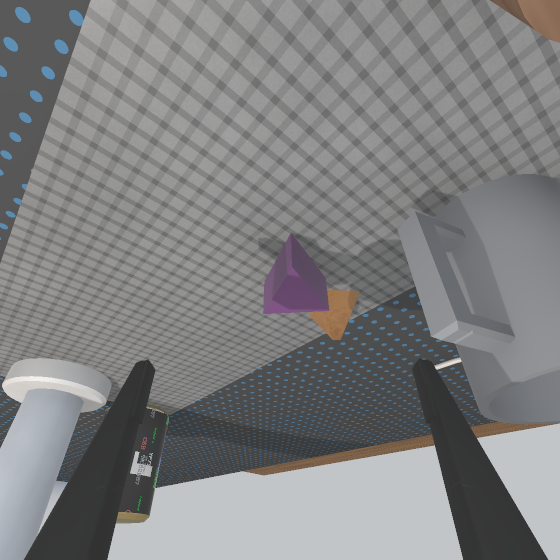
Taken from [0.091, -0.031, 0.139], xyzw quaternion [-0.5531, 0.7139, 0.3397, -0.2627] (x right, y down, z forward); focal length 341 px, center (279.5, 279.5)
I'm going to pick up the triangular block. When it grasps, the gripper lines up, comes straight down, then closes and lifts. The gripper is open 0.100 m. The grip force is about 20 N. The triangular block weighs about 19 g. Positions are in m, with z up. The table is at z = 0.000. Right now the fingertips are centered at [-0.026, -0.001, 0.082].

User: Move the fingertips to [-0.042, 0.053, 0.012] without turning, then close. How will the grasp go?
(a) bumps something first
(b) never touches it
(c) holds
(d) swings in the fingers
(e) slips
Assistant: a

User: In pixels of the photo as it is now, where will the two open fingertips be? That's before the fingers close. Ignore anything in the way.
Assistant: [112, 272] and [285, 271]

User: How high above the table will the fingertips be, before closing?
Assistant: 0.012 m

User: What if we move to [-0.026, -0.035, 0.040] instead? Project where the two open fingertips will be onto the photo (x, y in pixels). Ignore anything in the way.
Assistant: [243, 267] and [470, 265]

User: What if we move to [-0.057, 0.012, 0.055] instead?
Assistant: [174, 343] and [371, 343]
